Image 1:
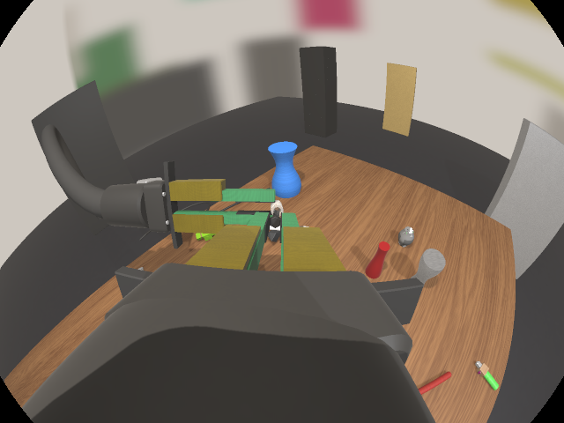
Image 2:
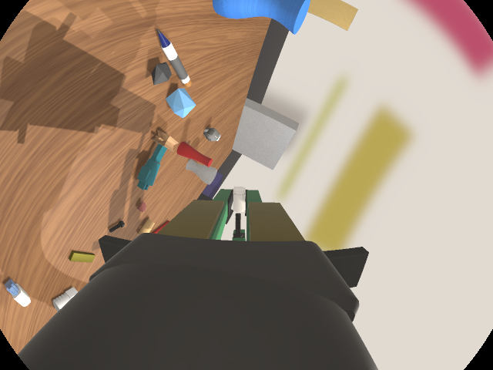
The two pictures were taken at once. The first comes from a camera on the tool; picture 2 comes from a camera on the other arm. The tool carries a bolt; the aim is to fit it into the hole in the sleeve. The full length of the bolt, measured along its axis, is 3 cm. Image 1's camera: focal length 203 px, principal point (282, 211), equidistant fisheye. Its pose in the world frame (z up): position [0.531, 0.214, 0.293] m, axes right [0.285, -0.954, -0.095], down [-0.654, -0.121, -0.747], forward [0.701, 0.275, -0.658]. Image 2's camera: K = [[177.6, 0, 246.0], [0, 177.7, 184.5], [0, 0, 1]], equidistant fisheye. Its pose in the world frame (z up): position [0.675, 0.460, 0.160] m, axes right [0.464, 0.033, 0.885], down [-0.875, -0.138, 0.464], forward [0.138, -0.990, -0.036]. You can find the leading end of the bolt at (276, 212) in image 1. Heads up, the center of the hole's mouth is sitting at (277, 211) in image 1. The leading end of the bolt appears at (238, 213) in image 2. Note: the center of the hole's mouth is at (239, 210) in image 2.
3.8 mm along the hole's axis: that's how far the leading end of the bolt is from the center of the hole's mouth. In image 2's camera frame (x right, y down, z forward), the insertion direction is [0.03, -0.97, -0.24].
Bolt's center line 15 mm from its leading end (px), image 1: (275, 217)
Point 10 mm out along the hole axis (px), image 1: (277, 213)
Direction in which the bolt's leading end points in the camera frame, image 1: [0.01, -0.28, 0.96]
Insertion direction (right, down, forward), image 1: [-0.08, -0.28, 0.96]
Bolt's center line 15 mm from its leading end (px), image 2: (237, 227)
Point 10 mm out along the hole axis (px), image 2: (238, 218)
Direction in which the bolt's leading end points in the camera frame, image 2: [0.03, -0.99, -0.15]
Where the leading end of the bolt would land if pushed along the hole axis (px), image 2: (238, 210)
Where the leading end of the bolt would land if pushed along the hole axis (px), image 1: (276, 211)
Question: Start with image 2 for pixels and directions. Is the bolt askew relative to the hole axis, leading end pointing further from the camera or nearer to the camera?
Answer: Further
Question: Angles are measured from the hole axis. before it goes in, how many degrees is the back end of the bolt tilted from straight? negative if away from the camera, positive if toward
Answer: +5°
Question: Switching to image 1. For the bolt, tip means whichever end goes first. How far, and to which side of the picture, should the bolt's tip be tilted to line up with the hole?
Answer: 5° to the left
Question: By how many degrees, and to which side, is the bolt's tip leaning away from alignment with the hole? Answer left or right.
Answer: 5 degrees, right
